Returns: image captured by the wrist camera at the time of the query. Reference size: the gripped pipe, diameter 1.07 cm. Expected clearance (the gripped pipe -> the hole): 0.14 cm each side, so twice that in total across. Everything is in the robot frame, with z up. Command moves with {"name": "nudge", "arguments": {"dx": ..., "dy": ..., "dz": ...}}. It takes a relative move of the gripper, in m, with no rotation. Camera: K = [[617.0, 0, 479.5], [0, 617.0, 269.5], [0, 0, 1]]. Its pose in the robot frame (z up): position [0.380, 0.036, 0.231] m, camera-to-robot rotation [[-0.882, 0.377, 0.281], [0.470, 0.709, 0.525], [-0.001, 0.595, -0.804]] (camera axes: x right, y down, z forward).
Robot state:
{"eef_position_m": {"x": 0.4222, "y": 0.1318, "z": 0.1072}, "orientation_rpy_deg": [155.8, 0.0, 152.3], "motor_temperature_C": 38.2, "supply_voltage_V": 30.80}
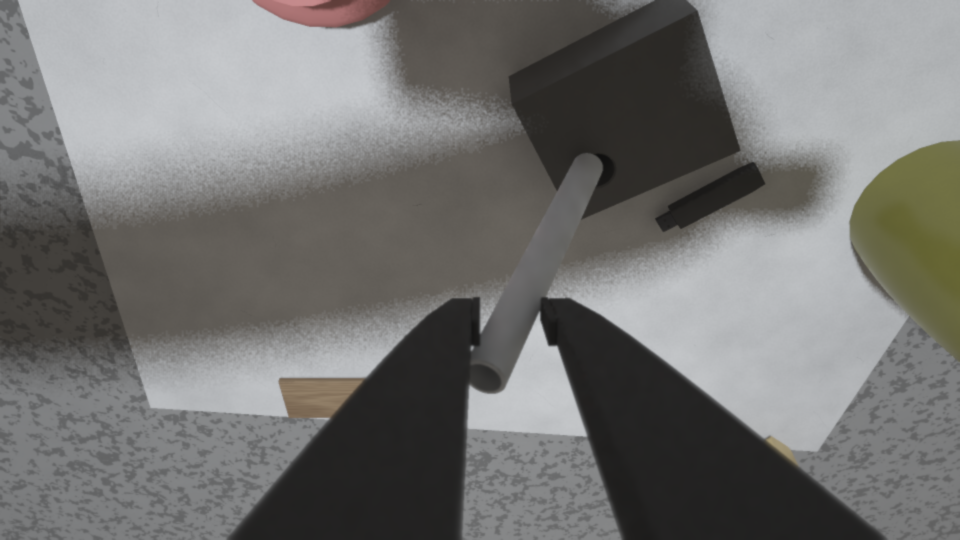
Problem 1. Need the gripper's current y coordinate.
0.1318 m
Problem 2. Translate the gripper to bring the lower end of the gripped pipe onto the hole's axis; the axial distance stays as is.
{"name": "nudge", "arguments": {"dx": -0.0018, "dy": 0.0052, "dz": 0.0000}}
